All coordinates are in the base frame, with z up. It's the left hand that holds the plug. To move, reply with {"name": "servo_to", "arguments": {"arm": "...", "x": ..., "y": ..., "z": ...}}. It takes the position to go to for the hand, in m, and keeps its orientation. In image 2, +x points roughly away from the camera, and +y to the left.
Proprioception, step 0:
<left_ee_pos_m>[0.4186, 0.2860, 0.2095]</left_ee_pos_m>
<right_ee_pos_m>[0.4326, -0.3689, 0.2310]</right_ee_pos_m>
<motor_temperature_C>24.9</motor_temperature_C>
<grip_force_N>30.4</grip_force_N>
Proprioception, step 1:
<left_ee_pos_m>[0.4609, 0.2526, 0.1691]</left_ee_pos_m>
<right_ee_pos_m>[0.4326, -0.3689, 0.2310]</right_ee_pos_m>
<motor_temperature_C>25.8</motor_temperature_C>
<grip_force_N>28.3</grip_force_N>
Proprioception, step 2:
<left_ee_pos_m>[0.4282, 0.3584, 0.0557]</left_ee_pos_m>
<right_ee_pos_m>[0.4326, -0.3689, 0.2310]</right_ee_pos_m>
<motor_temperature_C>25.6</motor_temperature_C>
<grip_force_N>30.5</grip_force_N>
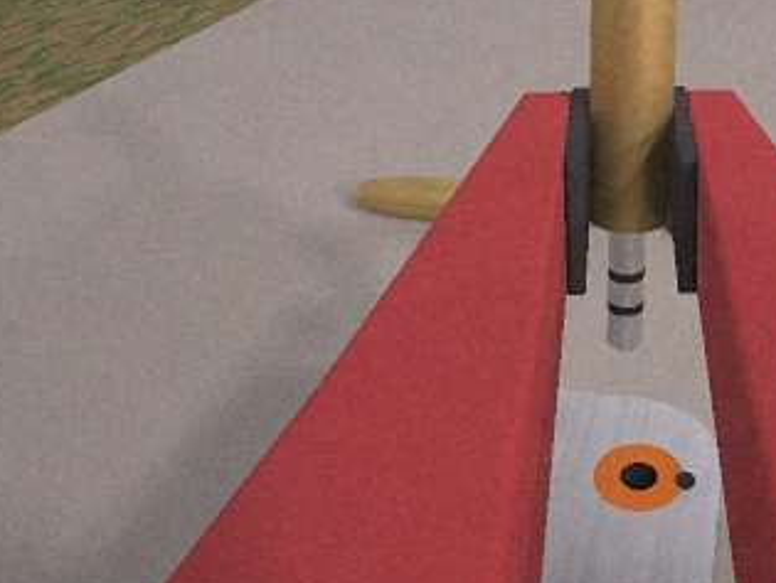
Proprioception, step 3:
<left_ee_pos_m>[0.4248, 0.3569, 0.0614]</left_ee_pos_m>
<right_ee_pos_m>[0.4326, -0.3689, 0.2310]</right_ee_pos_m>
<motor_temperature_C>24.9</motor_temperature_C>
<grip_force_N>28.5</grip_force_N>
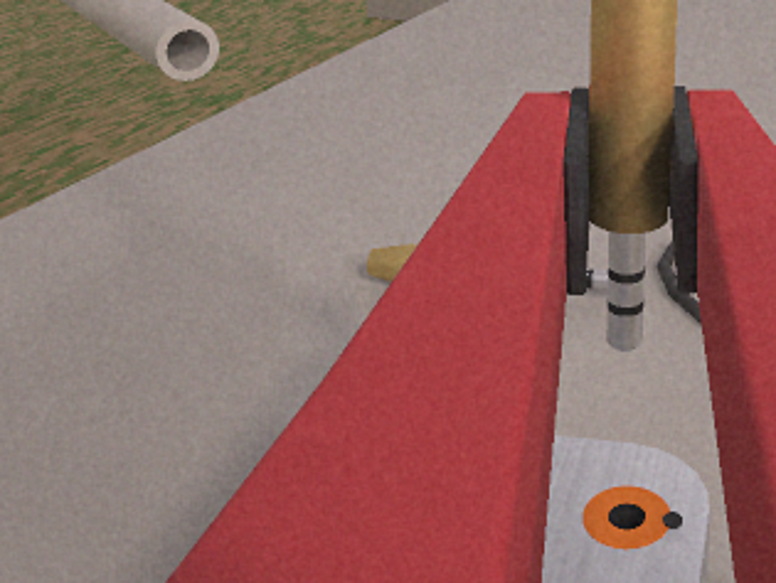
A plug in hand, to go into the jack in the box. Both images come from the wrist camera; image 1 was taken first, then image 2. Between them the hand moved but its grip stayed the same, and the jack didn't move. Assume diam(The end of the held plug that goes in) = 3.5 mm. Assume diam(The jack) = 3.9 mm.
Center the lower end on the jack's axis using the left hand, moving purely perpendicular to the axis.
{"name": "servo_to", "arguments": {"arm": "left", "x": 0.4248, "y": 0.3568, "z": 0.0614}}

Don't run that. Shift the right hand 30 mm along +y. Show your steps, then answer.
Now at [0.4326, -0.3689, 0.2310]
Move by [0.0000, 0.0300, 0.0000]
x: 0.4326 + 0.0000 = 0.4326
y: -0.3689 + 0.0300 = -0.3389
z: 0.2310 + 0.0000 = 0.2310
Answer: {"name": "servo_to", "arguments": {"arm": "right", "x": 0.4326, "y": -0.3389, "z": 0.2310}}
